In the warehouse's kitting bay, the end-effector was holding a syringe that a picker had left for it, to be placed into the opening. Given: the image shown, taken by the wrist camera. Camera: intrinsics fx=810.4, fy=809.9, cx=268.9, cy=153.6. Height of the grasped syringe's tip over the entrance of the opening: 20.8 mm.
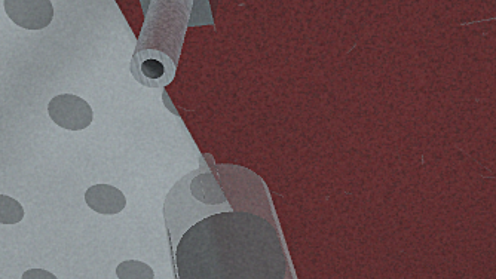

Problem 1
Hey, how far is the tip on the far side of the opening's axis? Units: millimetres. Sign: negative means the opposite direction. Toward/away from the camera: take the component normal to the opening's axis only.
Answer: 4.3

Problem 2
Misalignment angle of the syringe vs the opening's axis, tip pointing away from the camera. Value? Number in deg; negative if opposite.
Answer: 5

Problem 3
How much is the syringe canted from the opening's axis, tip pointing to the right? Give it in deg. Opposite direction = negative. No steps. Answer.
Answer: -14

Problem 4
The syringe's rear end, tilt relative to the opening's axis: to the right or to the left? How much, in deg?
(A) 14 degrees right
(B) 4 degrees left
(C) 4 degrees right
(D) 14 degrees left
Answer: A

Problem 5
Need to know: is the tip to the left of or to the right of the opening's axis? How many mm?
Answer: right, 15.0 mm

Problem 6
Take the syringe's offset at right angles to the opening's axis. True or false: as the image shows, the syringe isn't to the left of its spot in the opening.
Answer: True

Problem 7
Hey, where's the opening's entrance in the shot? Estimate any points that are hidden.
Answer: (152, 68)

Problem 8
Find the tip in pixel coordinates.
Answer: (205, 159)

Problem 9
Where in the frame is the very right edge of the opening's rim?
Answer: (164, 71)

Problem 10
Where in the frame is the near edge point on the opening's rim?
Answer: (154, 59)

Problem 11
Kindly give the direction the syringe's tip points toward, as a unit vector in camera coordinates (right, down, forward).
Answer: [-0.20, -0.60, 0.78]

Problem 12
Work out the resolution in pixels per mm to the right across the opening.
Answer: 4.7

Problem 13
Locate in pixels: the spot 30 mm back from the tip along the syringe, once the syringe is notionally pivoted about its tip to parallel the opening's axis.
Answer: (187, 268)

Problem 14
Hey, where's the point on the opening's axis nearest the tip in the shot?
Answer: (135, 126)

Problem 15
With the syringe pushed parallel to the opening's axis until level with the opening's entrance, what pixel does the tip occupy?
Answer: (215, 100)
